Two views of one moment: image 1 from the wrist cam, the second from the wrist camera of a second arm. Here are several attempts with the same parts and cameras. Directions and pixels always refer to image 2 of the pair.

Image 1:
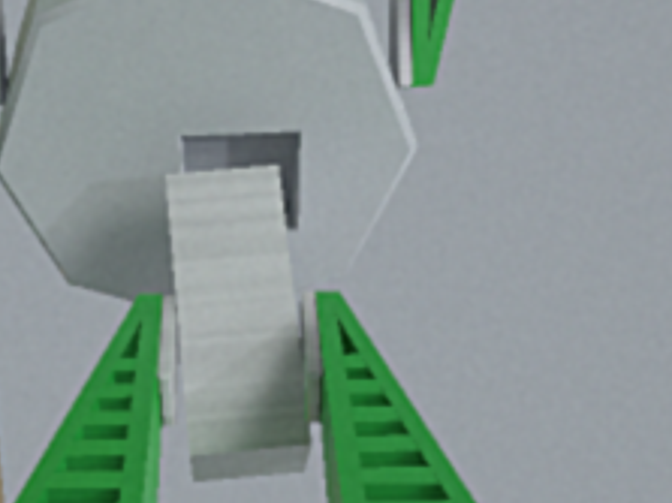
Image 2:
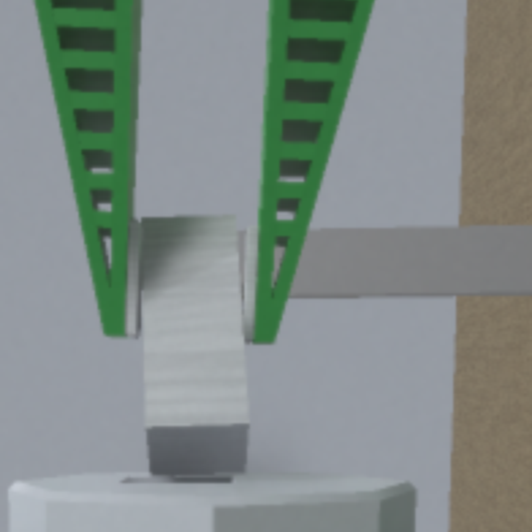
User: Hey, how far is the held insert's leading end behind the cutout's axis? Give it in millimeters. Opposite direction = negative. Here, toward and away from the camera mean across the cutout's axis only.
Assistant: -1.3

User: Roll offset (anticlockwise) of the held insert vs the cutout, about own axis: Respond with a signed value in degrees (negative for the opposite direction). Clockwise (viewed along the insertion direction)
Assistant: 1

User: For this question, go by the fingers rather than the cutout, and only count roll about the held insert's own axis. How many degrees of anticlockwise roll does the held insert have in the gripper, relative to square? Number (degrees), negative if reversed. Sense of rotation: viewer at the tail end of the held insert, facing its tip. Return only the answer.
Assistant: -1

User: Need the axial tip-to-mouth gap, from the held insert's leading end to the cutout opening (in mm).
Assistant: 4.3

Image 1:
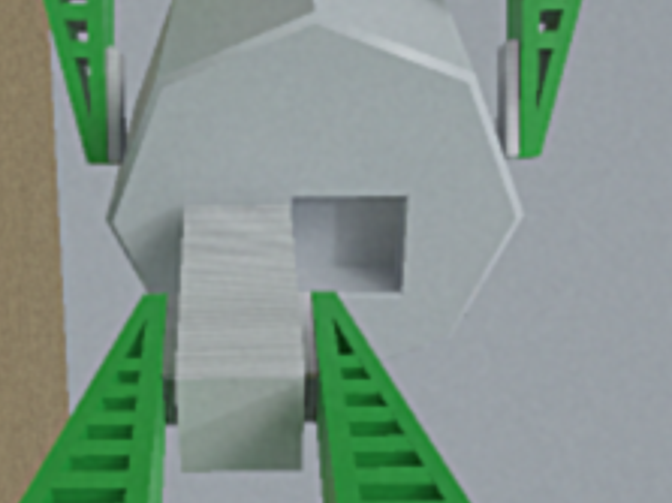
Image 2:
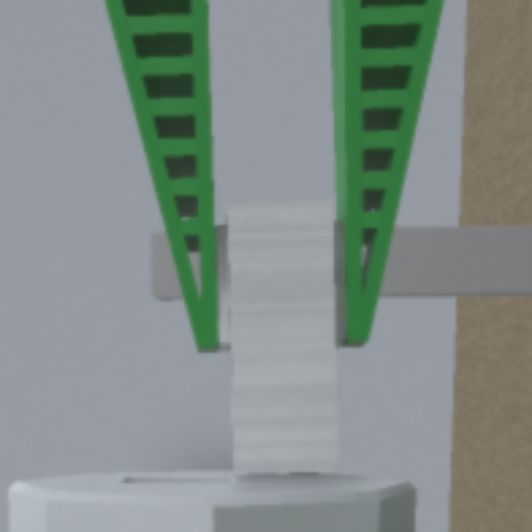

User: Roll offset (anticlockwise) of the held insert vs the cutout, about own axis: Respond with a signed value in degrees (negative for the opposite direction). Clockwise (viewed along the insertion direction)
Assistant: -1

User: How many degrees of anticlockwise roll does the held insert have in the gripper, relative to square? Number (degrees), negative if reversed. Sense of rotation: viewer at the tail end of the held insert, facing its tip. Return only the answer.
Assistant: 0

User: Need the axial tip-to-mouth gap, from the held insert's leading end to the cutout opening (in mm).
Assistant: 0.9
